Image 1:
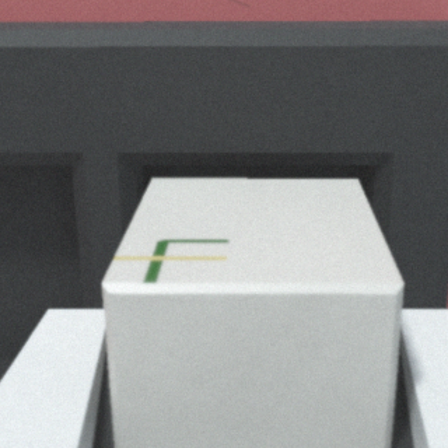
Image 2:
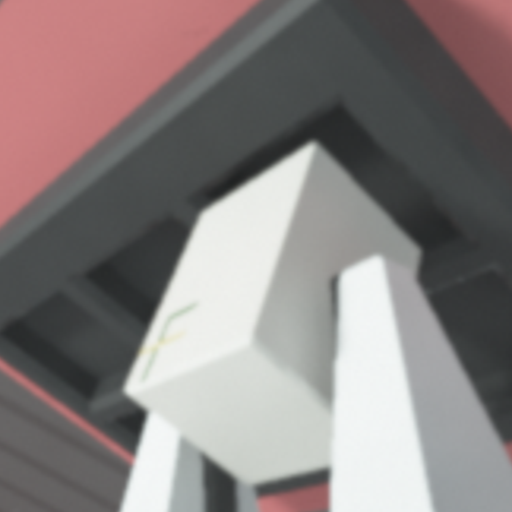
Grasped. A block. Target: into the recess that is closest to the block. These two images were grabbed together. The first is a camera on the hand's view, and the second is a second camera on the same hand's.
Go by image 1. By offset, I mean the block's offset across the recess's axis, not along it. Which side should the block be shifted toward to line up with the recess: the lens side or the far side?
the far side
